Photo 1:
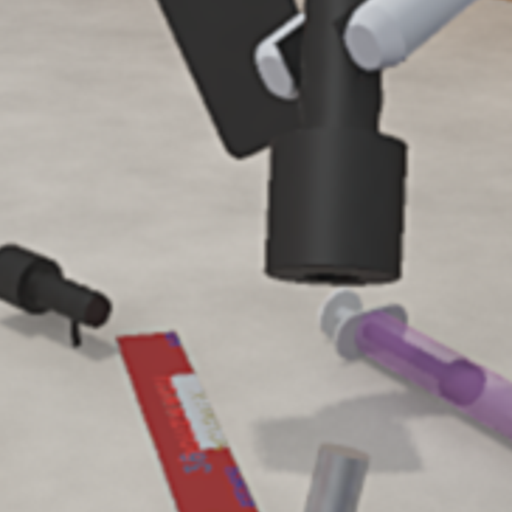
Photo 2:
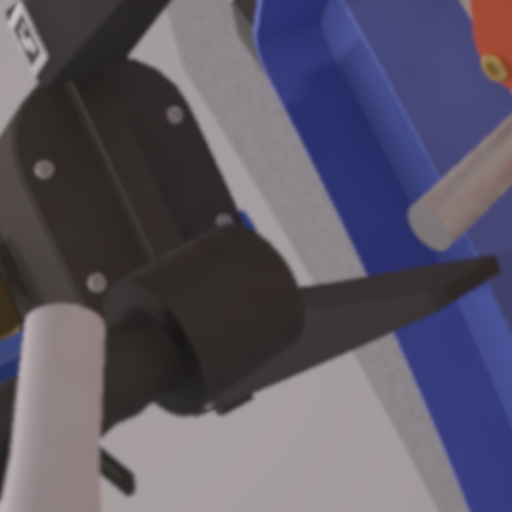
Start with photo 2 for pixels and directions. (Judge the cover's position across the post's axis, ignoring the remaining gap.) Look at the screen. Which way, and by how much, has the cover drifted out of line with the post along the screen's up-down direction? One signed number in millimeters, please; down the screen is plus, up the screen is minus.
-9 mm
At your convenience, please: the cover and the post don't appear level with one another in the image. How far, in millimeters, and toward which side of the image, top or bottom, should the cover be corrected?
Toward the bottom, 9 mm
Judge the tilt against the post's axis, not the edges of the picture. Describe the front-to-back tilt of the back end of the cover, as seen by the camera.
Leaning toward the camera
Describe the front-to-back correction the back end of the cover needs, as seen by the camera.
Leaning away from the camera
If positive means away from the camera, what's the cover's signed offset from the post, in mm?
+3 mm
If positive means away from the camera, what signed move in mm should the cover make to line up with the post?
-3 mm
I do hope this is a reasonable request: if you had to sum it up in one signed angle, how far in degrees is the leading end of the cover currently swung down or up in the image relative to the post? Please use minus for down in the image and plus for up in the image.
-6°
